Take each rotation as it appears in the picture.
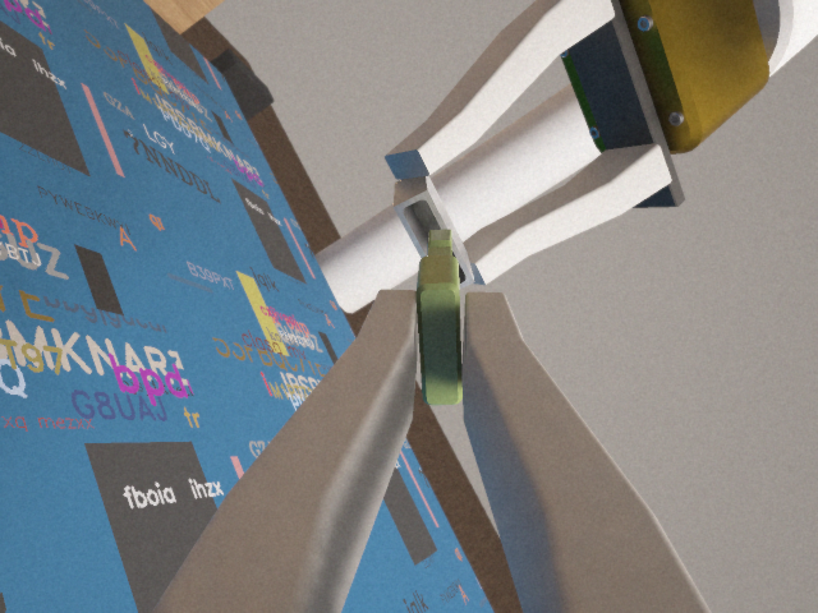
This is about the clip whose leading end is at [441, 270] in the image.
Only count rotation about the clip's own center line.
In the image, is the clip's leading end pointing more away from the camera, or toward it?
away

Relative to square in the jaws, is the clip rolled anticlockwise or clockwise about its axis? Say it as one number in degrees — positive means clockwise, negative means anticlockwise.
-4
